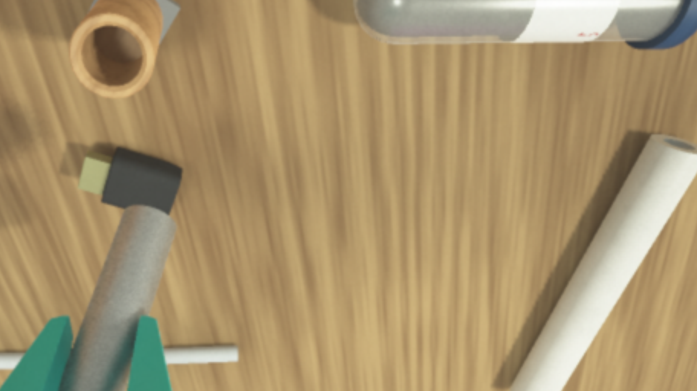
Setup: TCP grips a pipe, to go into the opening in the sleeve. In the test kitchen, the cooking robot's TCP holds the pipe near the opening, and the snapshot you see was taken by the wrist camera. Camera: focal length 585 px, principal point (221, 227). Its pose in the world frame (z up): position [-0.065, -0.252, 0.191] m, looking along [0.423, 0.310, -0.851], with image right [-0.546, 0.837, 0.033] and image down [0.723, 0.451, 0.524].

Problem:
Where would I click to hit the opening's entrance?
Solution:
(111, 57)
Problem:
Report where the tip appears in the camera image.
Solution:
(150, 220)
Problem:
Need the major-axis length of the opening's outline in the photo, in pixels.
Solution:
64 px
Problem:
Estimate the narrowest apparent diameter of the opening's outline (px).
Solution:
59 px
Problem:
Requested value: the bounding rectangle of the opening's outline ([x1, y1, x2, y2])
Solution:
[80, 26, 142, 87]
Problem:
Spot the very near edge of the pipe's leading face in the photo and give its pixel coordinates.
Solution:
(152, 207)
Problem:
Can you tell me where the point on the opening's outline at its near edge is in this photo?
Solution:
(117, 27)
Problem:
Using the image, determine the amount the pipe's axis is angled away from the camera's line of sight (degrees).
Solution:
62.2°
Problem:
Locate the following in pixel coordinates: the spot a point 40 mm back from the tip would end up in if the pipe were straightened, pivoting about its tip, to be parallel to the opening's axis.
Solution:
(136, 322)
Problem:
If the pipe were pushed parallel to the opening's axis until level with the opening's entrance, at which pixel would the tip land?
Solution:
(153, 197)
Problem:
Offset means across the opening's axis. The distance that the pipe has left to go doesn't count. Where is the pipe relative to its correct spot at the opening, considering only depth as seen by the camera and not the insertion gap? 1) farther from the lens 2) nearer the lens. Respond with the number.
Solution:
1
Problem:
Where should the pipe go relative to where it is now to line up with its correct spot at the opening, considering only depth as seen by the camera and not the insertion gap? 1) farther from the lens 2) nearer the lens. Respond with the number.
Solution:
2
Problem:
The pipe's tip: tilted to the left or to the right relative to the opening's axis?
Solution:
right
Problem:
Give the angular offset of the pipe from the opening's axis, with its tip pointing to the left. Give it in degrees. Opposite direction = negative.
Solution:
-6.4
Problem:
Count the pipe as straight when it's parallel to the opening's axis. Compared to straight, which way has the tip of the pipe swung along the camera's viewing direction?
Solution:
Toward the camera
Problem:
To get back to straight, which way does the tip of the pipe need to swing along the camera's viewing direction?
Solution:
Away from the camera
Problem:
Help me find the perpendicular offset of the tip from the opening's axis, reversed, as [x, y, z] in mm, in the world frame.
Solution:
[-28.4, -27.9, 0.0]
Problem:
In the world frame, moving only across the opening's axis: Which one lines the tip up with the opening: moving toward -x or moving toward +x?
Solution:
-x
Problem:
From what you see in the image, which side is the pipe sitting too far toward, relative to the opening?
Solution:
The right
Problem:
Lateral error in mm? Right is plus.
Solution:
18.9 mm
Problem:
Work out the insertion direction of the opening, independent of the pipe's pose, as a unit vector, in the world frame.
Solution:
[0.00, 0.00, -1.00]
